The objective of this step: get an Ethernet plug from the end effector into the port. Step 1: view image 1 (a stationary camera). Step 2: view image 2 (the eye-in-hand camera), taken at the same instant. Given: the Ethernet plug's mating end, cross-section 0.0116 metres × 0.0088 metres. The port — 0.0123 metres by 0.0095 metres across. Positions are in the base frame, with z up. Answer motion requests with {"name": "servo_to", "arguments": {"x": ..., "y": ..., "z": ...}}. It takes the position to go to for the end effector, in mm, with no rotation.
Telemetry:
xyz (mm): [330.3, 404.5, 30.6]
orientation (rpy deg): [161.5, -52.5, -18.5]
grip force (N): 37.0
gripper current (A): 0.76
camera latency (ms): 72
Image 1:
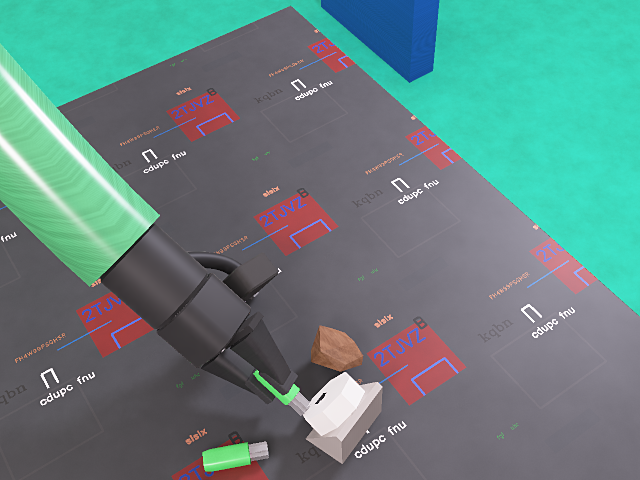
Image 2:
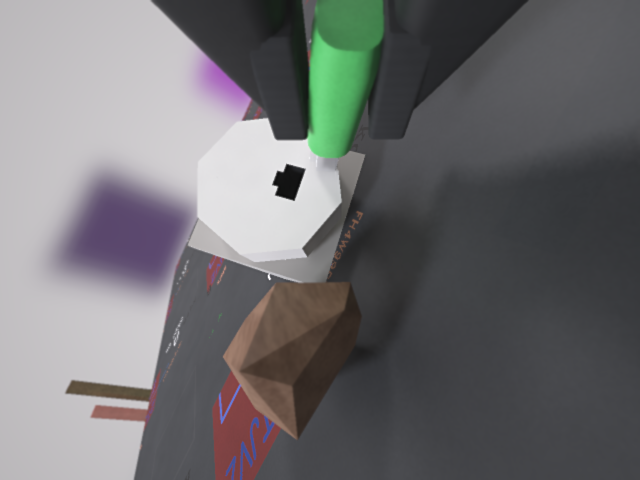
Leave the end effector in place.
{"name": "servo_to", "arguments": {"x": 330.3, "y": 404.5, "z": 30.6}}
